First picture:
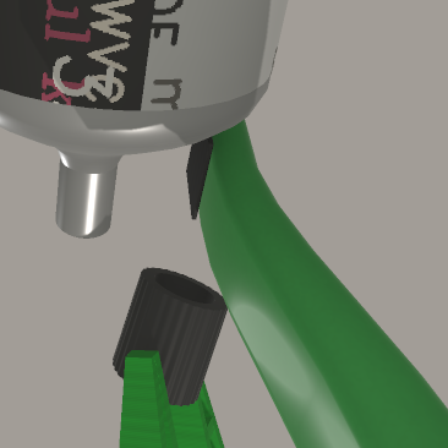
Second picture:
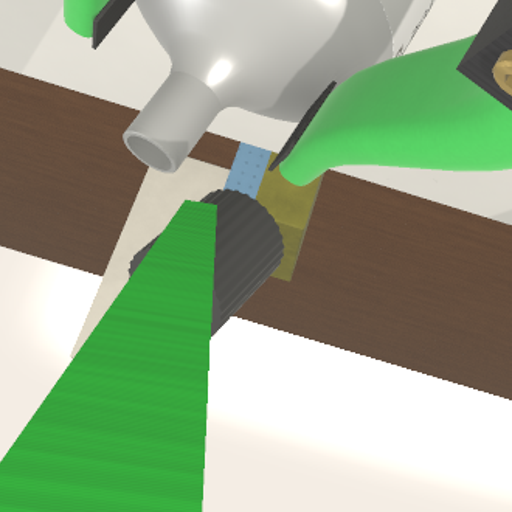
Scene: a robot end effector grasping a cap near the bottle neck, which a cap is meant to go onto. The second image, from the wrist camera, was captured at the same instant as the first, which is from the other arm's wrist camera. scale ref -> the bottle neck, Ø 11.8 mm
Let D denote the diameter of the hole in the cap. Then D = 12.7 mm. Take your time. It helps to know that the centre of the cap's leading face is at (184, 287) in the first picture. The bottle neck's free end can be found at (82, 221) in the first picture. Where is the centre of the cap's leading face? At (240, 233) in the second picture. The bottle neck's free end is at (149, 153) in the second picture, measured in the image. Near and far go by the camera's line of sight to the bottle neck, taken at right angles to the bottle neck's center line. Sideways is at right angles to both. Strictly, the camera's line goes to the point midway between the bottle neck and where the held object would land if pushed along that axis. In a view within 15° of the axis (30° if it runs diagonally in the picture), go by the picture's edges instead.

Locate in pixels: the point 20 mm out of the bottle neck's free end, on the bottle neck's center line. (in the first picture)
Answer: (75, 293)
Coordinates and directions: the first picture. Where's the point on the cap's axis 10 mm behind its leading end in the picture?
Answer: (169, 333)
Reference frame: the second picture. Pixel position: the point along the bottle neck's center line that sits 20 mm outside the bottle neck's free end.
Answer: (85, 238)
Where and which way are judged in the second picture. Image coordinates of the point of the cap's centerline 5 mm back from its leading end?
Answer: (224, 248)
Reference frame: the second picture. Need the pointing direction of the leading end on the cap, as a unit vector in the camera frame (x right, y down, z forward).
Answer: [0.44, -0.47, 0.77]
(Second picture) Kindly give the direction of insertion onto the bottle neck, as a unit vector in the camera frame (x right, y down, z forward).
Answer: [0.45, -0.77, 0.46]
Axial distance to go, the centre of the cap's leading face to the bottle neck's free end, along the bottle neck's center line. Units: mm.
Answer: 7 mm
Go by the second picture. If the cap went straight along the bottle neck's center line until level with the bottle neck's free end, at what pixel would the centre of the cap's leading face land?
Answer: (258, 204)
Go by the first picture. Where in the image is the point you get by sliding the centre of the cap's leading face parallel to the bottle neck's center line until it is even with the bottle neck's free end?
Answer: (189, 262)
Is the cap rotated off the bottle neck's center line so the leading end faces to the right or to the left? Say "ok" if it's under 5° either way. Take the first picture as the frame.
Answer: Right
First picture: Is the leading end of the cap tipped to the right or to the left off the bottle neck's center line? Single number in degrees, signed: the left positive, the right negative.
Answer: -10
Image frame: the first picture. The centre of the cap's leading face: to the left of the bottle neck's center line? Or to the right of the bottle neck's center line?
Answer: Right
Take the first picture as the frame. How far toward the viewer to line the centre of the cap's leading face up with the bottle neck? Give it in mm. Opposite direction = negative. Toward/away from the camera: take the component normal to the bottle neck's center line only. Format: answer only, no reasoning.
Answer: -7
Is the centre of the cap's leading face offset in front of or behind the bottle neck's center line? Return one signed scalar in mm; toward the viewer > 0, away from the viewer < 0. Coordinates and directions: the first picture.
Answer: +7
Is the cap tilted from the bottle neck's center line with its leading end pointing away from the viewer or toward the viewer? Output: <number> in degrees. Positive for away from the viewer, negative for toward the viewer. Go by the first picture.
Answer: +23
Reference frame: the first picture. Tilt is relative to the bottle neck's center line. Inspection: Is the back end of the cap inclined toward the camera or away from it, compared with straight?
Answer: The back end is inclined 23° toward the camera.
